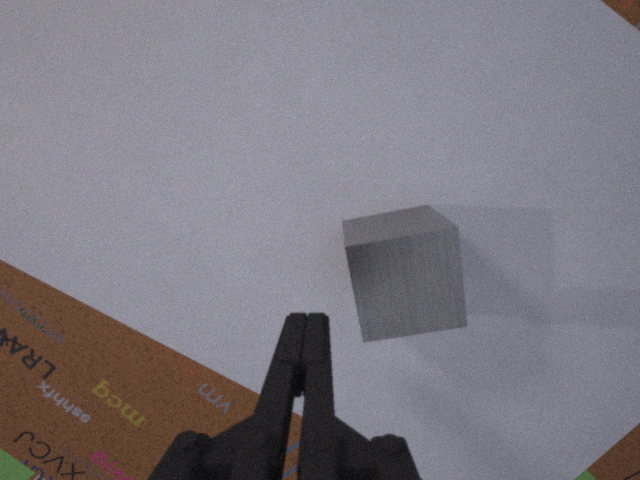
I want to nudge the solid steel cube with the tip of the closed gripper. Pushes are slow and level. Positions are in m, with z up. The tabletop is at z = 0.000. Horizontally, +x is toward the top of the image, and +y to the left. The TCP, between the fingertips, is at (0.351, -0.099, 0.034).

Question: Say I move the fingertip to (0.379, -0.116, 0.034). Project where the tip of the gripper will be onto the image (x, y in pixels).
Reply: (354, 261)

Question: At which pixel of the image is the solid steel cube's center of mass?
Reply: (397, 268)

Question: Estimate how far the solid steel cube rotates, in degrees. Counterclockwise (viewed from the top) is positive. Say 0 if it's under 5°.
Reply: -23
